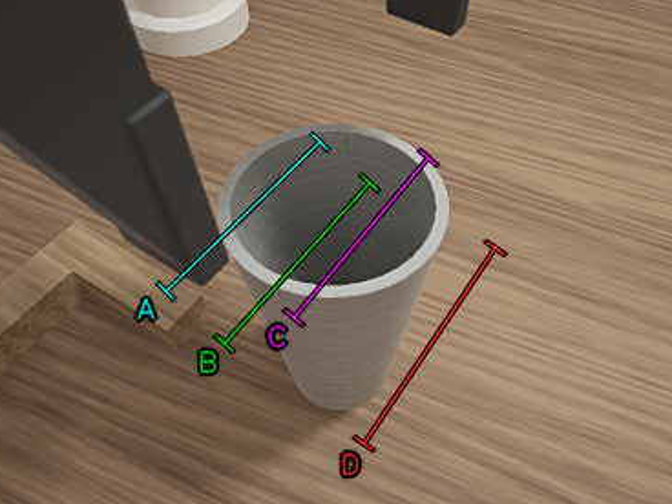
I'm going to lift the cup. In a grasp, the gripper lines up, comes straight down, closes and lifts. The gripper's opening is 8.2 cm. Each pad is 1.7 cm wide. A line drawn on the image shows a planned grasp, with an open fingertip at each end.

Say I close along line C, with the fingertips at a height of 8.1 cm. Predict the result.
A finger hits the cup on the way in.
